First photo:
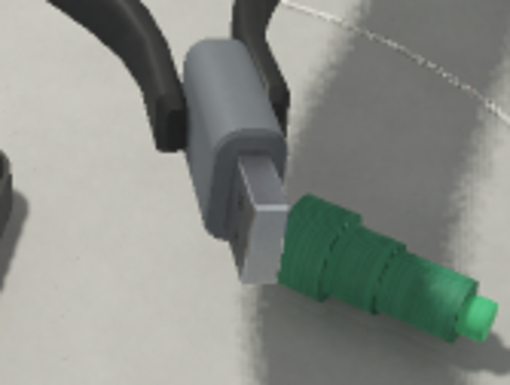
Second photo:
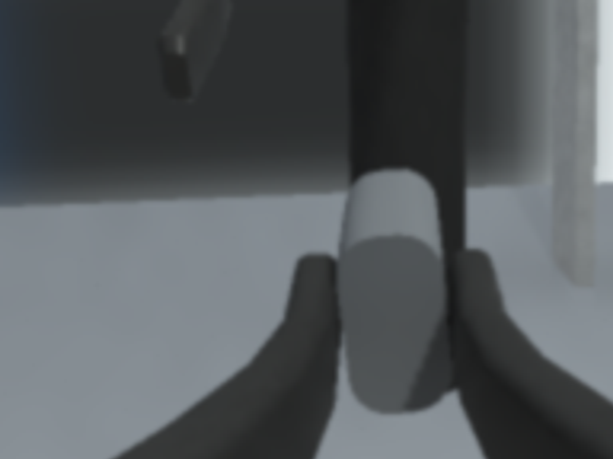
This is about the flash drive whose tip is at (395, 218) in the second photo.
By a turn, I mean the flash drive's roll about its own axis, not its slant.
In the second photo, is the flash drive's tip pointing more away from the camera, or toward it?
Away
